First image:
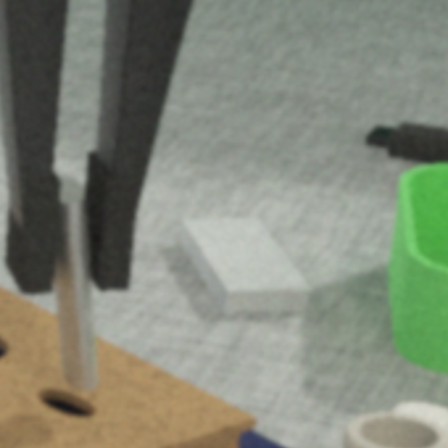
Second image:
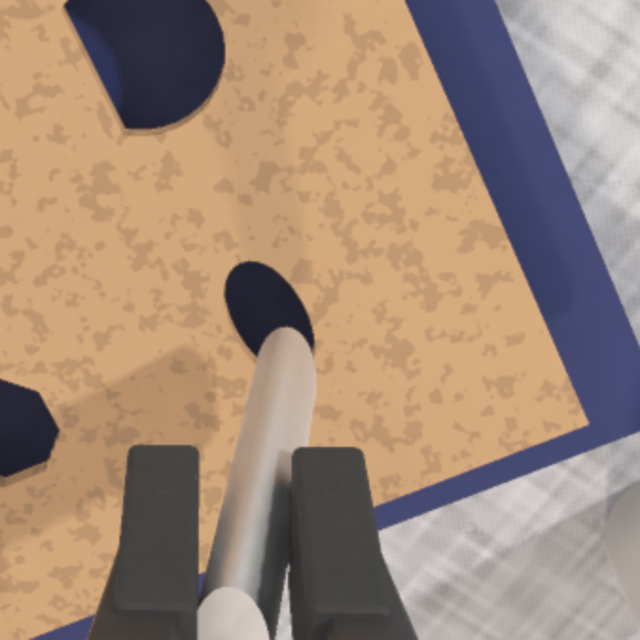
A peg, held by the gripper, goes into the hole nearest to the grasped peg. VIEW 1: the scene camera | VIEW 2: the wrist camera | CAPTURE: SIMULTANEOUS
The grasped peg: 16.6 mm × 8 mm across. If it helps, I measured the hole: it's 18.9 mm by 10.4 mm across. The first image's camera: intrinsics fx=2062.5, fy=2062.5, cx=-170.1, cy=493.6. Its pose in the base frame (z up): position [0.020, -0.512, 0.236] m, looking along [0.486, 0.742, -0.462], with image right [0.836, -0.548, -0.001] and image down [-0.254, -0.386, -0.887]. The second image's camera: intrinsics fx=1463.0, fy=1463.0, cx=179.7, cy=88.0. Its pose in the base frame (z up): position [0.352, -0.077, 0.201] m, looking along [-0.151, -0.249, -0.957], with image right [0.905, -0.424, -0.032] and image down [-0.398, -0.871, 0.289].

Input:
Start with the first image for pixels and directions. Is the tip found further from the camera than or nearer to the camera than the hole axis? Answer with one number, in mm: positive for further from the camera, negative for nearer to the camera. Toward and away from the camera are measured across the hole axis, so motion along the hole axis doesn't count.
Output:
-3.5
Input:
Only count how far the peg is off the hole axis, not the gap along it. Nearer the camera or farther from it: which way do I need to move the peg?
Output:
Farther from it.
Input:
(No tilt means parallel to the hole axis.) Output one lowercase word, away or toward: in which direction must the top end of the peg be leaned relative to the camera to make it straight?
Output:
away
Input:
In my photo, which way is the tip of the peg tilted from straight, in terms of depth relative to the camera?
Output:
Away from the camera
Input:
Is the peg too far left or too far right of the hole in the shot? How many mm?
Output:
Right, 2.9 mm
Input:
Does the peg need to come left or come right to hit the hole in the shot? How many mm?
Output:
Left, 2.9 mm
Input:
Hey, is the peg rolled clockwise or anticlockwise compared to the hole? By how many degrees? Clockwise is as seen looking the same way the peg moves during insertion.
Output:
Clockwise, 25.3°
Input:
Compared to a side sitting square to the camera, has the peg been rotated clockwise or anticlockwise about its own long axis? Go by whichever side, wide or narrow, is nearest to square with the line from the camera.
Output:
Anticlockwise
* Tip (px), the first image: (80, 374)
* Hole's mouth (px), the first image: (66, 402)
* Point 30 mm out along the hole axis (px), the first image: (72, 289)
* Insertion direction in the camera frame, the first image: [0.00, 0.89, 0.46]
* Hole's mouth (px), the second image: (269, 321)
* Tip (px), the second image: (285, 383)
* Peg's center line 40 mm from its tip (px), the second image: (243, 590)
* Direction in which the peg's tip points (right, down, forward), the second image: [0.18, -0.36, 0.92]
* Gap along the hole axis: 9.3 mm
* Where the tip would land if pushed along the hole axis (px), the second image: (282, 349)
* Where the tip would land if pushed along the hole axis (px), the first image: (77, 409)
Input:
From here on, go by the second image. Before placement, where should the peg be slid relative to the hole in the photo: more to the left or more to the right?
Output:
It should be slid more to the left.
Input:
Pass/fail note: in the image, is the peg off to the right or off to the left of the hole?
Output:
Off to the right
